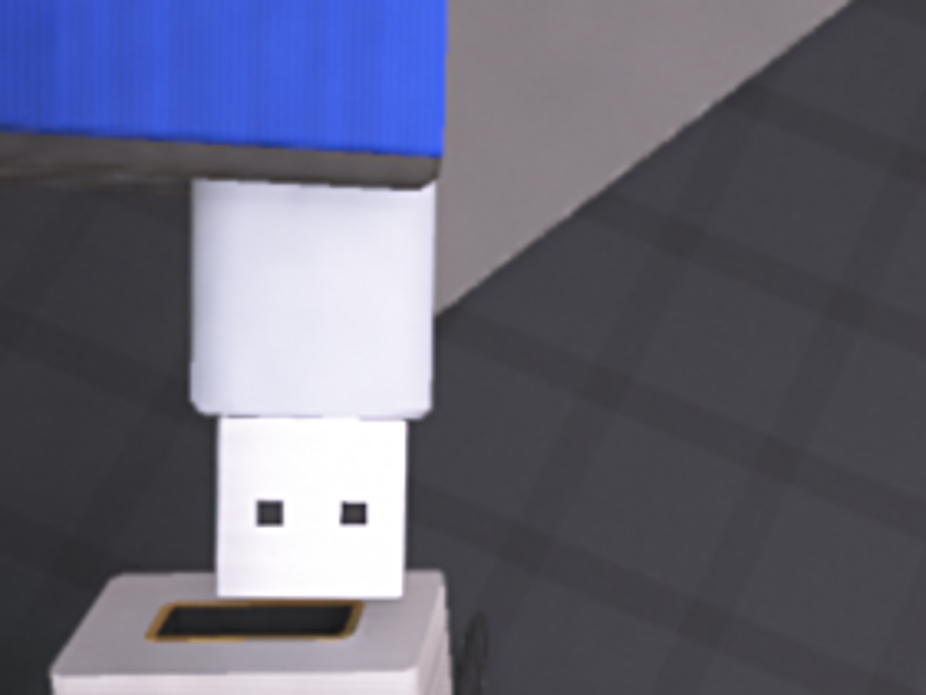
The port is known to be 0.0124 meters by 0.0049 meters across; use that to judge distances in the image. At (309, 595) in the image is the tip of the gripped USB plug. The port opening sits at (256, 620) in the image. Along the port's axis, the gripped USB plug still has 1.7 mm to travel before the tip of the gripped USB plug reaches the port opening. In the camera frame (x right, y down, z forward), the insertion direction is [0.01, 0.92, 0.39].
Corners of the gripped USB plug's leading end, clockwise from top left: (215, 590), (398, 591), (403, 600), (215, 600)
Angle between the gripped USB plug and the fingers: 90.0°
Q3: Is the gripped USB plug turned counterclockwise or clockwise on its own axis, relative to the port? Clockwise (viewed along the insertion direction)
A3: Counterclockwise
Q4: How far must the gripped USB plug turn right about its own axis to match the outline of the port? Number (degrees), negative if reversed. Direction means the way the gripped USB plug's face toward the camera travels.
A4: -13.3
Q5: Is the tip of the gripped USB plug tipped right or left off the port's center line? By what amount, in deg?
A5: Left, 6.7°
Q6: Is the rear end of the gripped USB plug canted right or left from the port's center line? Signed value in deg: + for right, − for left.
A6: 6.7
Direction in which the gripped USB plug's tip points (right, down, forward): [-0.04, 0.99, 0.11]
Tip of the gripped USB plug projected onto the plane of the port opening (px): (311, 619)
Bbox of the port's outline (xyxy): [153, 603, 356, 638]
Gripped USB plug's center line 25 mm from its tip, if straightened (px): (271, 223)
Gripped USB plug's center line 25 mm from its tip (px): (315, 213)
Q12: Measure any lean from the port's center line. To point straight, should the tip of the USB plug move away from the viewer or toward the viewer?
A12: away
